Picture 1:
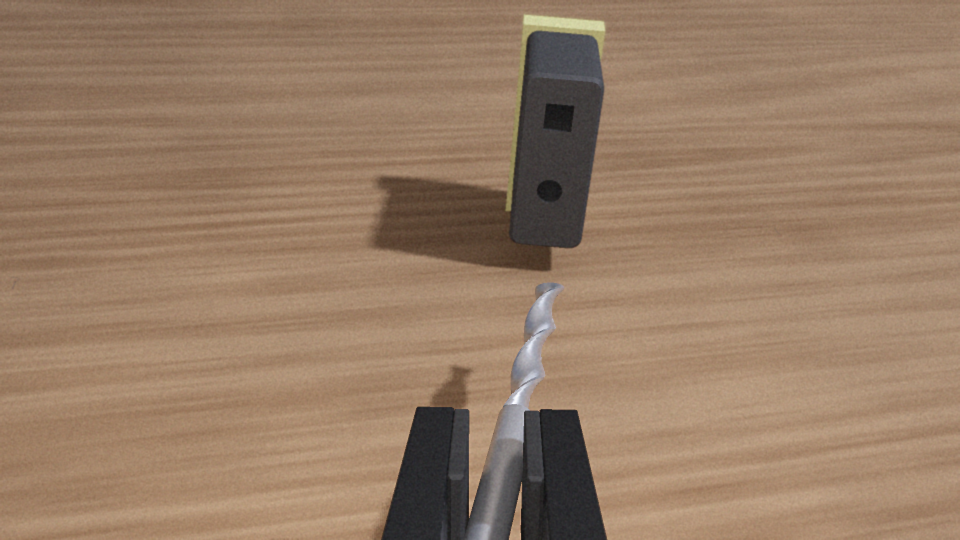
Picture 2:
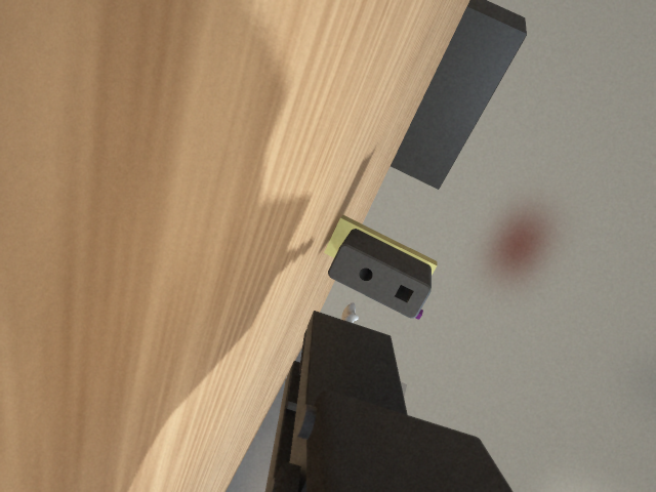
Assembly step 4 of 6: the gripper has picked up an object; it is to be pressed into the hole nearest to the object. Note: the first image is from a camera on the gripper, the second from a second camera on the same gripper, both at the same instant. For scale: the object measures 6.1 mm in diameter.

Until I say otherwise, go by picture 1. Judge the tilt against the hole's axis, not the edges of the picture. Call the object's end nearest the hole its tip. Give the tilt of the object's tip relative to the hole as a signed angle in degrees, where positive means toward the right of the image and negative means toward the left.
+7°
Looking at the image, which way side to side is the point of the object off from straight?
Right
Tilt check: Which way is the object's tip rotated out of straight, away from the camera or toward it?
The tip is rotated 3° away from the camera.
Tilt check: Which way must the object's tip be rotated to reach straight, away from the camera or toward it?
The tip must be rotated 3° toward the camera.
